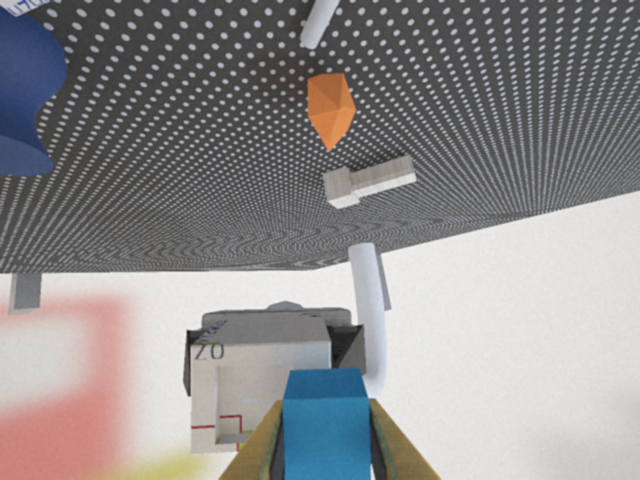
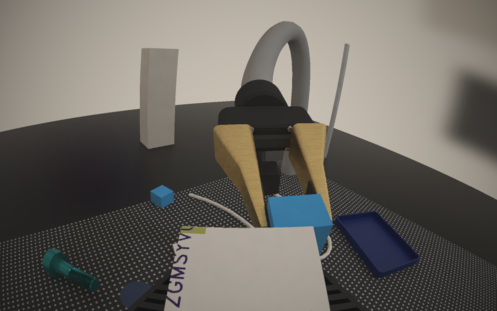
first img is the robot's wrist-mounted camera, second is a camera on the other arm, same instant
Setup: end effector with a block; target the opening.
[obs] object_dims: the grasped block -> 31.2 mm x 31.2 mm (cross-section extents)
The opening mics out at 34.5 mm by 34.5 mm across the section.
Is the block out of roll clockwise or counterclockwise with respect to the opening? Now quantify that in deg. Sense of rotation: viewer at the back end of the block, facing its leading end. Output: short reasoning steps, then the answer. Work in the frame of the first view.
Across its leading end, its midline runs from (291, 404) to (360, 402)
Matched to the opening, that would run from (291, 403) to (360, 403)
So it's rolled about 1° counterclockwise
So: counterclockwise, 1°
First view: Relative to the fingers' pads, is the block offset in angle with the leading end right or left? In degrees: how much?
0°
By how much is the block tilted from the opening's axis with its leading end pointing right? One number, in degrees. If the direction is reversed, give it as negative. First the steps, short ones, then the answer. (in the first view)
Leading end at (326, 403)
20 mm back along its center line: (326, 434)
If it were straight, that would be at (331, 434)
The difference has a component of 4.4 px left
At about 2.65 px/mm, that's 4.4 / 2.65 = 1.7 mm
Its back end leans asin(1.7 / 20) = 5° that way, so its leading end points right
So: 5
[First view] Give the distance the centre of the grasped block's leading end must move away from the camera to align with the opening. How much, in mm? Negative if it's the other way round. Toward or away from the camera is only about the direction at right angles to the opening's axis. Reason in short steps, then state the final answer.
The first view: leading end at (326, 403), opening at (254, 403)
The second view: leading end at (299, 245), opening at (241, 250)
Let g be the gap along the axis, d the offset away from the first view's camera, and s the offset to the right in the first view
s ≈ 32.1 mm
In the first view it looks -6.1 mm out along the axis: 0.51 g + 0.84 d - 0.19 s = -6.1
In the second view it looks 3.2 mm out along the axis: 0.85 g + 0.53 d + 0.05 s = 3.2
Solving: g = 3.0 mm, d = -1.8 mm
So: 1.8
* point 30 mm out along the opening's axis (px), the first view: (239, 454)
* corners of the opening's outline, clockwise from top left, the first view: (214, 366), (292, 363), (293, 439), (215, 444)
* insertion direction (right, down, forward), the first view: [-0.08, 0.02, 1.00]
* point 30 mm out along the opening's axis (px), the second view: (242, 209)
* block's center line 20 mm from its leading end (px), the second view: (292, 217)
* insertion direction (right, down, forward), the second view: [0.00, 0.58, -0.81]
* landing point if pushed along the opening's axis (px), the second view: (300, 249)
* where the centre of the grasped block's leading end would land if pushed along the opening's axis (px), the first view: (325, 399)
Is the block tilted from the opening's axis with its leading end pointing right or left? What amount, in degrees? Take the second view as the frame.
right, 5°
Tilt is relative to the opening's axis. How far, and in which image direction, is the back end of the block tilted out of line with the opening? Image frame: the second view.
5° to the left
